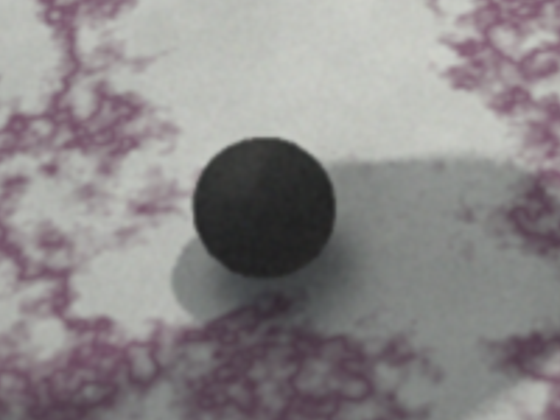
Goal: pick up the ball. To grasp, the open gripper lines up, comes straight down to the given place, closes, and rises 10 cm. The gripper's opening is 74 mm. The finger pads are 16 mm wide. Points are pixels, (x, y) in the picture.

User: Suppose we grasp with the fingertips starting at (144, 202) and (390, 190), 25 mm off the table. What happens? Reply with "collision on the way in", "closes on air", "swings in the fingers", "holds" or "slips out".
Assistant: holds
